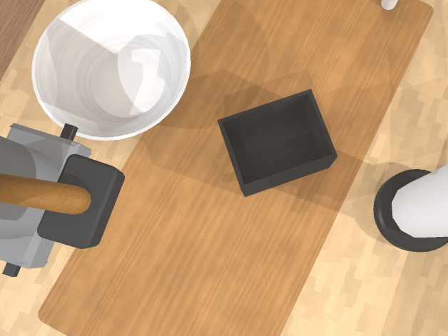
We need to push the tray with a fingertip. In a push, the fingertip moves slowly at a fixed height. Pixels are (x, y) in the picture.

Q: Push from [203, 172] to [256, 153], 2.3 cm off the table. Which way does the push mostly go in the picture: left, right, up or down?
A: right

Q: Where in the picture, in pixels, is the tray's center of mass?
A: [276, 146]

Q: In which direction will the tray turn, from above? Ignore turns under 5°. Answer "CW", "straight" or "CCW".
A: straight
